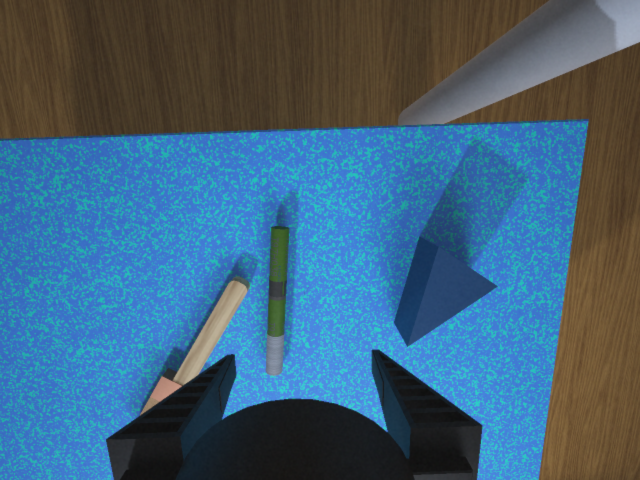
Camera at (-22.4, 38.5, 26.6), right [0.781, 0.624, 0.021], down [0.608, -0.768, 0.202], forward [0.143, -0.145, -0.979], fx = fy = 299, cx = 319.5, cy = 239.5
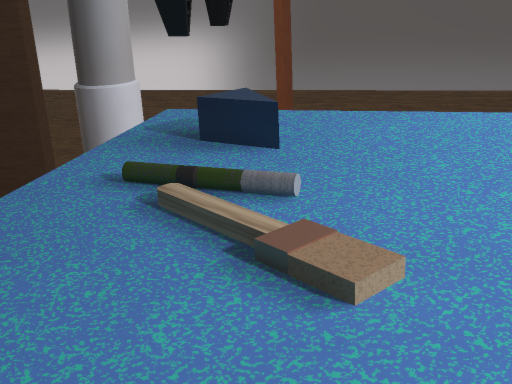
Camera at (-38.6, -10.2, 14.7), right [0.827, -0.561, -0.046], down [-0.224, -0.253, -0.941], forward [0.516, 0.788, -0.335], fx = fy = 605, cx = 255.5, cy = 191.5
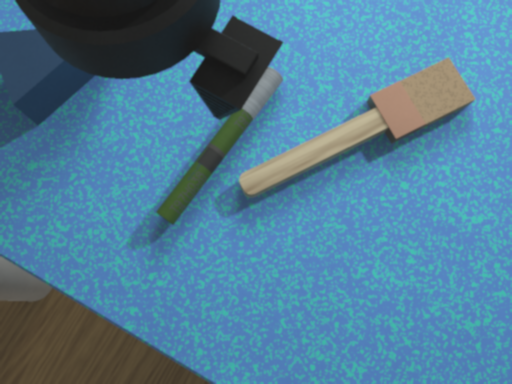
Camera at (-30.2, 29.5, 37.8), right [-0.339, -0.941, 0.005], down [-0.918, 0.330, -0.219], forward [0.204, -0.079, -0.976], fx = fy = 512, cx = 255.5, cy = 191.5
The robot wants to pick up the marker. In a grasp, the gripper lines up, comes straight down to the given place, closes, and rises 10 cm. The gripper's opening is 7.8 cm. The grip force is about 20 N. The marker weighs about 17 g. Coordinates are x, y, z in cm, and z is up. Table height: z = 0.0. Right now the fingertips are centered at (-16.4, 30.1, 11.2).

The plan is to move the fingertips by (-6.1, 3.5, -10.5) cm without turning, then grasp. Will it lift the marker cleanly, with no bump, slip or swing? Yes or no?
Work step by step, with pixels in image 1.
Open fingertips: (231, 224) and (321, 222)
Their height above the table: 0.8 cm
Way in: clear.
The fingers overlap it by 0.8 cm from their tips.
Width at the pads: 1.5 cm
Once gripped, the pads press on it head-on.
Weight: about 17 g
Center of mass: (277, 303), 7.0 cm horizontally from the middle of where it's gripped
The pads can hold that.
Answer: Yes

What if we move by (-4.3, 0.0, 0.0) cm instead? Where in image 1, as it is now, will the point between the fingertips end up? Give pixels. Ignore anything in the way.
(242, 320)

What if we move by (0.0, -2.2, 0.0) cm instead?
(280, 389)

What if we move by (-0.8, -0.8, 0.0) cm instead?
(284, 365)

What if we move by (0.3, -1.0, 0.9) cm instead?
(296, 387)

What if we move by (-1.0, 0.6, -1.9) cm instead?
(298, 329)

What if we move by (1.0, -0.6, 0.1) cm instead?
(311, 380)

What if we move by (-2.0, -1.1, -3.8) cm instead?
(273, 324)

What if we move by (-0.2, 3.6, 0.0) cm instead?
(340, 315)
